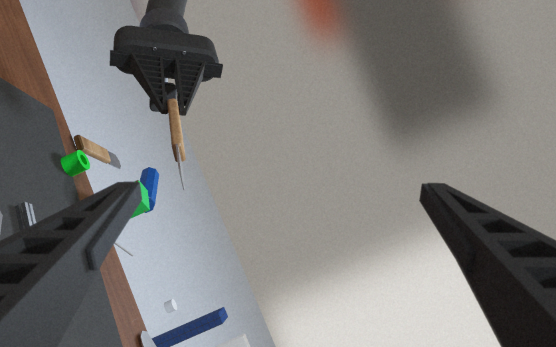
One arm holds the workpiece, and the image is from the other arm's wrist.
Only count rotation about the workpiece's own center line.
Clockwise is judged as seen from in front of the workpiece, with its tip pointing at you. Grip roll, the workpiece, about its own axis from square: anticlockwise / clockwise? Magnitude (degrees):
anticlockwise, 16°
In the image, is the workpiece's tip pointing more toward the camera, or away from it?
toward
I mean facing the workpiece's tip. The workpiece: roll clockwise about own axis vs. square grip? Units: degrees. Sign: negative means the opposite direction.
-16
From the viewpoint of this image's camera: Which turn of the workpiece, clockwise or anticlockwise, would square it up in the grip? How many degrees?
clockwise, 16°
